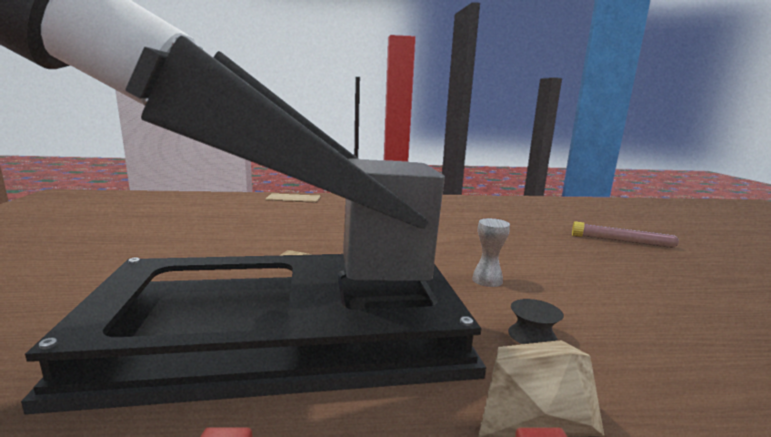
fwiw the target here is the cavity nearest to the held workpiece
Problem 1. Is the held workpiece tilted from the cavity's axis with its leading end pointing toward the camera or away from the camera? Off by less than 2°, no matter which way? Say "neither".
neither
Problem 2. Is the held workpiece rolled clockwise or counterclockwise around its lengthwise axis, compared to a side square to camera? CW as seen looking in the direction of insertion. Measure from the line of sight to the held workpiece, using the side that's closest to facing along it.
Counterclockwise
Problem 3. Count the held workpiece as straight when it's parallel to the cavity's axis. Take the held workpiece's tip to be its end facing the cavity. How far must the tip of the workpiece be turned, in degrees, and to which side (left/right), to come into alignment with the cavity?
2 degrees, right
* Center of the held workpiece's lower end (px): (385,264)
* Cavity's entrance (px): (384,286)
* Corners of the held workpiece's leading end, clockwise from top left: (342,249), (415,250), (434,281), (346,280)
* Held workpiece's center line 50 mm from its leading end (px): (392,173)
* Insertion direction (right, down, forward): [-0.04, 0.95, 0.30]
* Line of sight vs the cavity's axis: 65°
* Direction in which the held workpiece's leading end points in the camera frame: [-0.08, 0.95, 0.29]
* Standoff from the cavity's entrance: 13.5 mm
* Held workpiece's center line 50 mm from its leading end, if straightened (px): (388,173)
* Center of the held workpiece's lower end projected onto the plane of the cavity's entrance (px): (384,286)
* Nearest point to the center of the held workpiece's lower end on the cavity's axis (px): (385,264)
